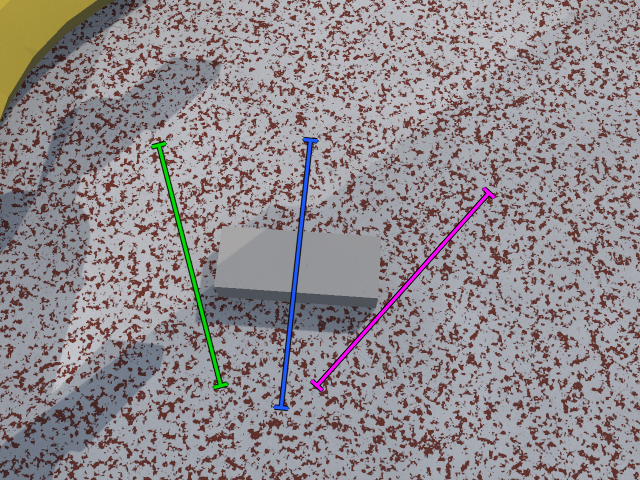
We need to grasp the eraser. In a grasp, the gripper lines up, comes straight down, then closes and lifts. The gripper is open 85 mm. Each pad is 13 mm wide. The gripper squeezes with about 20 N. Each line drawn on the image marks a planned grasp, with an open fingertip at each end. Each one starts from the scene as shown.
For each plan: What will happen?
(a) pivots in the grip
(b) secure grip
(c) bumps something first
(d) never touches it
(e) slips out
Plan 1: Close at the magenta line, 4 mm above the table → e
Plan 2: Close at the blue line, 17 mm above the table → d
